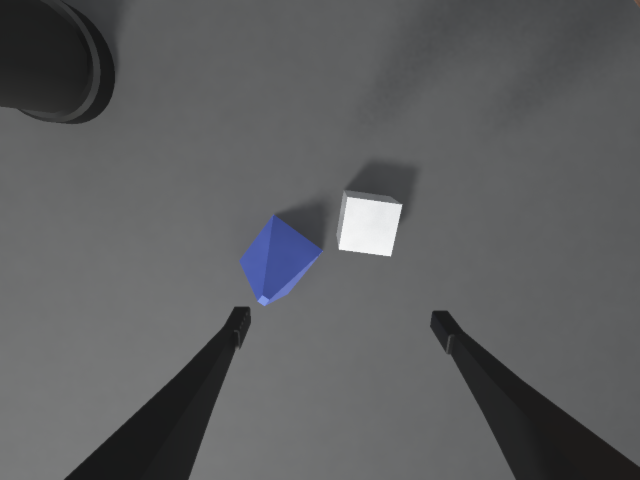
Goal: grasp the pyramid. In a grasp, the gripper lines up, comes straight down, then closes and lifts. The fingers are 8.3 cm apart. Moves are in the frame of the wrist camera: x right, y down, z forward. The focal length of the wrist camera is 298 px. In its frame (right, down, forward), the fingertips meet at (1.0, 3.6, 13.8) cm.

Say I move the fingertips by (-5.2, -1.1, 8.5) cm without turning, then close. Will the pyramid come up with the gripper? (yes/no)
no

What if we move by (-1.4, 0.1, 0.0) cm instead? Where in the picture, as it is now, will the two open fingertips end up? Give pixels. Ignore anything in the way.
(220, 317) and (399, 321)

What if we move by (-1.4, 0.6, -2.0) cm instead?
(202, 344) and (413, 348)
